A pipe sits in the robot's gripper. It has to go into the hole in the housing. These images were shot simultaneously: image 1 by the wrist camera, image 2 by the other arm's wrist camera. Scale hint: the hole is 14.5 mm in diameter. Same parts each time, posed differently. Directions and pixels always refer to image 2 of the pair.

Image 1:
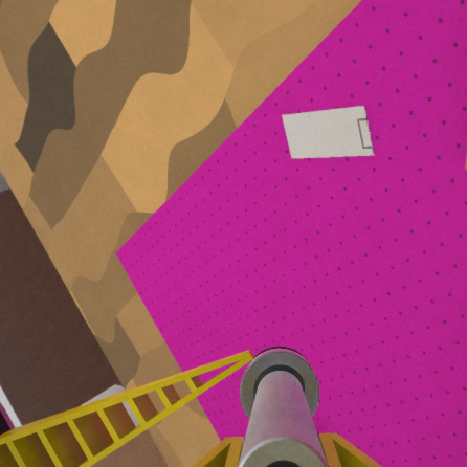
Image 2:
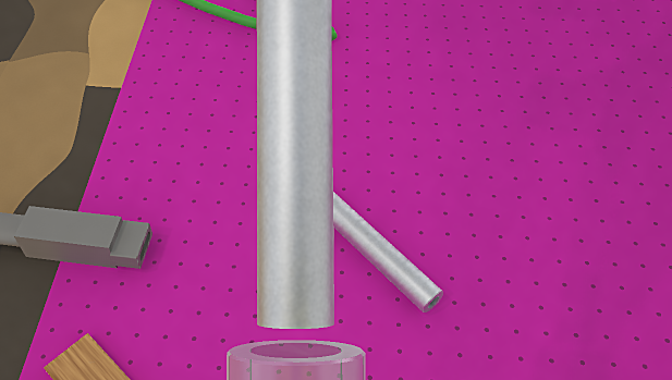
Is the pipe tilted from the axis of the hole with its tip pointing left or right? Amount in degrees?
0 degrees

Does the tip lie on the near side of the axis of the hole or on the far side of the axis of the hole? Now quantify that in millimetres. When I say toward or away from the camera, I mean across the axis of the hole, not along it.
0.0 mm

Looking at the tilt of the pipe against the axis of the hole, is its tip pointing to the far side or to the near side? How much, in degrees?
0 degrees
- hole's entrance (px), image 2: [295, 350]

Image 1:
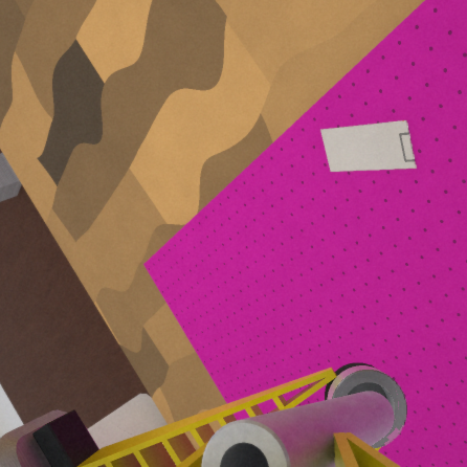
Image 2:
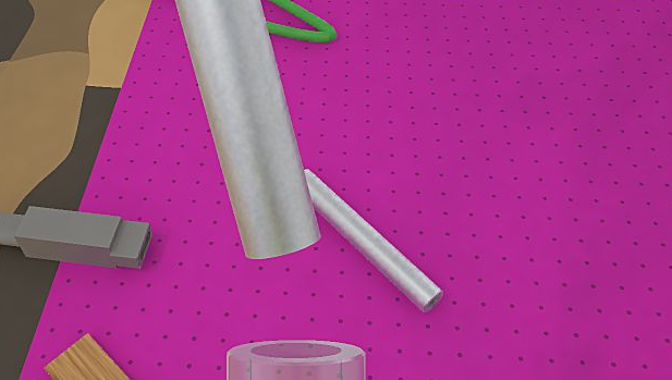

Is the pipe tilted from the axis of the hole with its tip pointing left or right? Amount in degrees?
14 degrees right

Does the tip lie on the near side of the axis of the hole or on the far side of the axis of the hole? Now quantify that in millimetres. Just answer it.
1.3 mm to the near side

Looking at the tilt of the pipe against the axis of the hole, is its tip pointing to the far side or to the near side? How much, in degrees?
13 degrees to the far side
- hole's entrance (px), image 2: [295, 350]

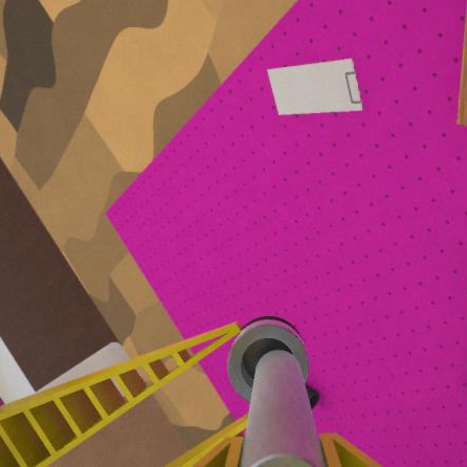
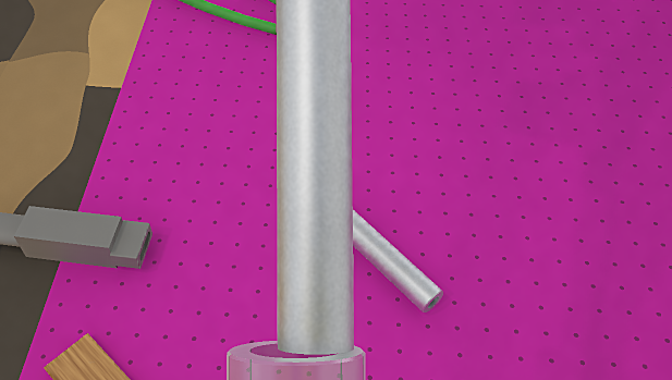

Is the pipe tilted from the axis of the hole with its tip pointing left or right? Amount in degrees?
0 degrees

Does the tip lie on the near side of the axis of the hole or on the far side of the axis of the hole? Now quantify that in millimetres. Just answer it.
1.2 mm to the far side

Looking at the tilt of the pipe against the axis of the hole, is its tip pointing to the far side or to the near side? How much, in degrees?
0 degrees
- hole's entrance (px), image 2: [295, 350]

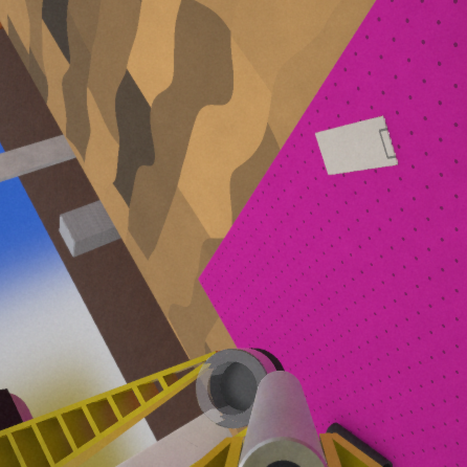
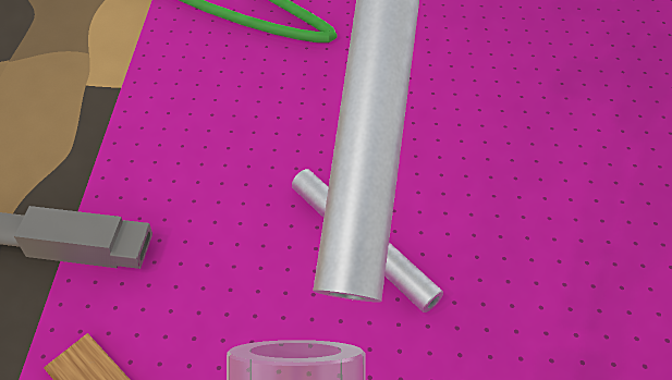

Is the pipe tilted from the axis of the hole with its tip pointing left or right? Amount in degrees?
9 degrees left

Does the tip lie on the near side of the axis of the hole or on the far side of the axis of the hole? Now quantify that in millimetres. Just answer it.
12.6 mm to the far side

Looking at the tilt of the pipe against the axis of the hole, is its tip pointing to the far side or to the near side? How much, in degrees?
9 degrees to the near side
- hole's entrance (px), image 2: [295, 350]

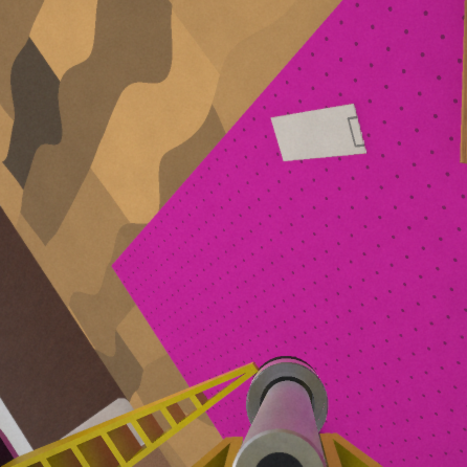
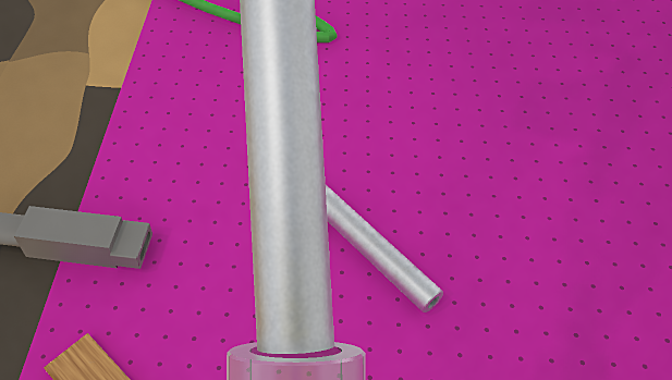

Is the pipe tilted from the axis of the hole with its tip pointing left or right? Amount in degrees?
3 degrees right

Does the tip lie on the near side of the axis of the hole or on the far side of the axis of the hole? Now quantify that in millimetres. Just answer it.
0.0 mm

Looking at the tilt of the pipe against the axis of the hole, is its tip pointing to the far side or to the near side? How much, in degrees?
0 degrees
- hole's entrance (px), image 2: [295, 350]
